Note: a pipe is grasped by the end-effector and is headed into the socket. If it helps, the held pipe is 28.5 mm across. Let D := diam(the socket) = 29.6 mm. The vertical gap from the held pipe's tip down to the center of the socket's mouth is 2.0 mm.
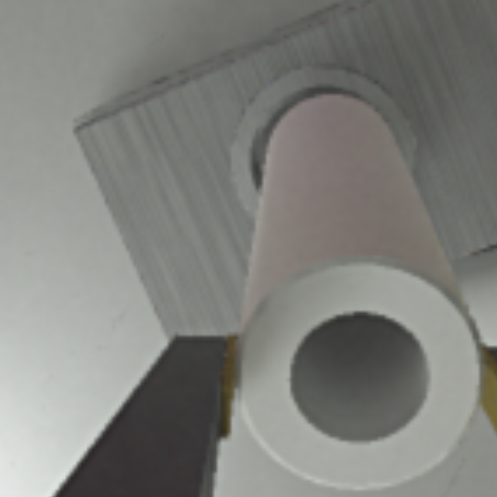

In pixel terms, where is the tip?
(331, 159)

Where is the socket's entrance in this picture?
(323, 160)

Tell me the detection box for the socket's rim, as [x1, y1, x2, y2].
[256, 92, 390, 225]

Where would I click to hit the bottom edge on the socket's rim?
(322, 225)

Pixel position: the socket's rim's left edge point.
(256, 159)

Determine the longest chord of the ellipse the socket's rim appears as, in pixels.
134 px

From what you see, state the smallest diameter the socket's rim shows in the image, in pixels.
131 px

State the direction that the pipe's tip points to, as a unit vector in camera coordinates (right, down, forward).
[0.05, -0.29, 0.96]

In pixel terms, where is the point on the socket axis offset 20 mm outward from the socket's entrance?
(326, 172)

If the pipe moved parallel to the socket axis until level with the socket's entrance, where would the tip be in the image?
(331, 158)

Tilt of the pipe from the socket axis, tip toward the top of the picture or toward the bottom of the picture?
up

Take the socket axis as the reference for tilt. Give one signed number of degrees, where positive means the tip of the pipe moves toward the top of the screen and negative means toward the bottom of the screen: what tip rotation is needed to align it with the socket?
-3.3

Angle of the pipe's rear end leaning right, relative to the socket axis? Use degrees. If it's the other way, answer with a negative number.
-1.1
